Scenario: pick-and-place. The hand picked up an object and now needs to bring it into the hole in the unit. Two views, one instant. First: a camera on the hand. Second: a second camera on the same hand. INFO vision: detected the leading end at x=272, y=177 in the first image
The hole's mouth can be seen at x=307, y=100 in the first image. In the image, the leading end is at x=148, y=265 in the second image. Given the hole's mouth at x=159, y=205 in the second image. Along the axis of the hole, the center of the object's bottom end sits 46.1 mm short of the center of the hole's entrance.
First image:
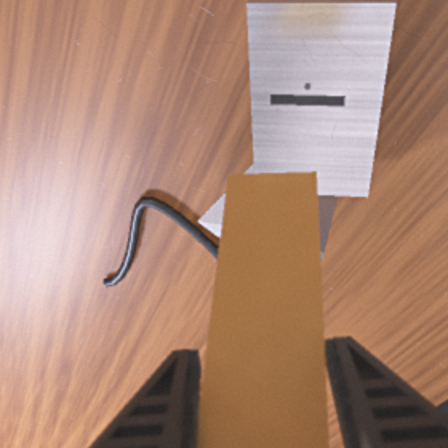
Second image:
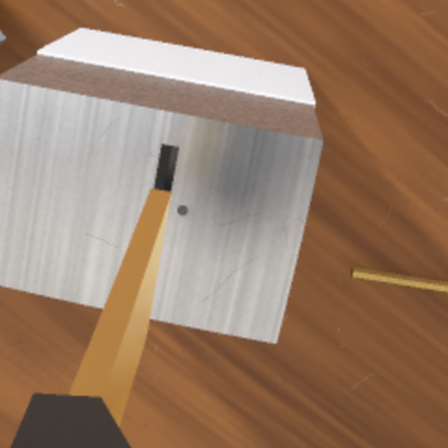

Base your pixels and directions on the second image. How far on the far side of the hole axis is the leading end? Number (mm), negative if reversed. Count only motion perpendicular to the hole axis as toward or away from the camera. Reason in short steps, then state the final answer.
The second image: leading end at x=148, y=265, hole at x=159, y=205
The first image: leading end at x=272, y=177, hole at x=307, y=100
Let g be the gap along the axis, d the offset away from the second image's camera, and s the offset to the right in the second image
s ≈ 1.8 mm
In the second image it looks 8.4 mm out along the axis: 0.3 g + 0.95 d - 0.02 s = 8.4
In the first image it looks 19.5 mm out along the axis: 0.46 g + 0.02 d - 0.89 s = 19.5
Solving: g = 46.1 mm, d = -5.7 mm
=> -5.7
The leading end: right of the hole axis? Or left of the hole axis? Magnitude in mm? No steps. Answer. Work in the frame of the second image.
Right, 1.8 mm
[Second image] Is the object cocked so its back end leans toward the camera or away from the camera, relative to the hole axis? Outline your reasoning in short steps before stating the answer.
Leading end at x=148, y=265
30 mm back along its center line: x=110, y=377
If it were straight, that would be at x=116, y=354
The difference has a component of 24.4 px away from the camera
At about 7.82 px/mm, that's 24.4 / 7.82 = 3.1 mm
Its back end leans asin(3.1 / 30) = 6° that way, so its leading end points toward the camera
=> Away
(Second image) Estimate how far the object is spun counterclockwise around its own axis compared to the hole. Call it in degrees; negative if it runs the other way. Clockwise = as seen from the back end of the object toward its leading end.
1
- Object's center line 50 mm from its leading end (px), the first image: x=266, y=318
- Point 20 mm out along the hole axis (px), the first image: x=301, y=134
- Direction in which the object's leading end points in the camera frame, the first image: [0.06, -0.79, 0.61]
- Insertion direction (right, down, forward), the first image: [0.16, -0.78, 0.61]
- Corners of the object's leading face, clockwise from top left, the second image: x=150, y=187, x=171, y=191, x=146, y=336, x=127, y=332
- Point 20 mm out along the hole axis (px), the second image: x=146, y=238
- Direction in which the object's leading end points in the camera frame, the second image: [0.23, -0.25, 0.94]
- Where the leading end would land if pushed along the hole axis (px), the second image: x=178, y=182
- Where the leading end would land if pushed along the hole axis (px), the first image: x=291, y=91
